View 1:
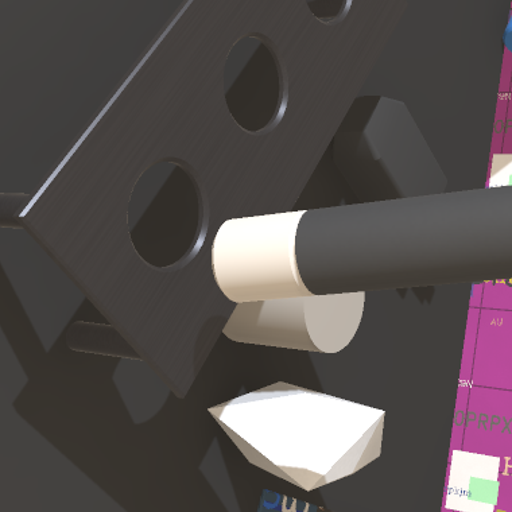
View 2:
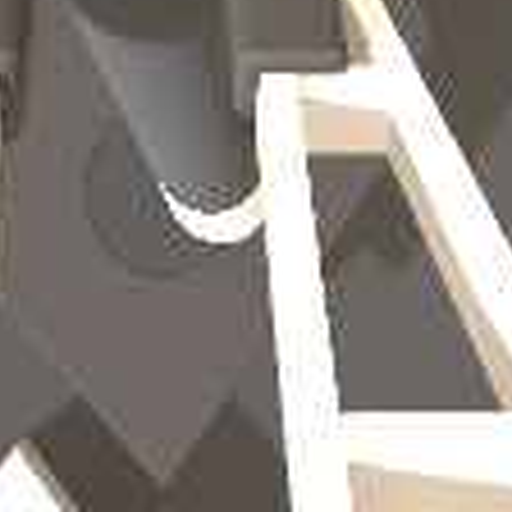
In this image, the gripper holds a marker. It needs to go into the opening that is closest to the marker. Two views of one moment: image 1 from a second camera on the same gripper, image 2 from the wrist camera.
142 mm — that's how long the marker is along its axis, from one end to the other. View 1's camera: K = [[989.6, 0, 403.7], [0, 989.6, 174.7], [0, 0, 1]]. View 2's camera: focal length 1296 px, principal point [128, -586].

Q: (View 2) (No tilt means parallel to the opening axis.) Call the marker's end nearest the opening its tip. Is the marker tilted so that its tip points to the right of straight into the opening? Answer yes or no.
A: yes
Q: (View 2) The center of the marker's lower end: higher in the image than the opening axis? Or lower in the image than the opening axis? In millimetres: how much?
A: 0.3 mm higher
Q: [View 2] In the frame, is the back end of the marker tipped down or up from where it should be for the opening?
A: up
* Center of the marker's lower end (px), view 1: [230, 261]
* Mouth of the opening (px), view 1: [170, 214]
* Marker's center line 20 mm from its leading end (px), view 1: [351, 248]
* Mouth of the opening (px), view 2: [159, 188]
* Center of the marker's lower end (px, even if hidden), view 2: [221, 178]
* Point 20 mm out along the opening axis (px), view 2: [163, 177]
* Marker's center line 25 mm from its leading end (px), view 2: [199, 115]
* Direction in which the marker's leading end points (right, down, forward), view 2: [0.14, 0.67, 0.73]
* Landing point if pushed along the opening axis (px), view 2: [215, 185]
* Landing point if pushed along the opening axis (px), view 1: [170, 256]
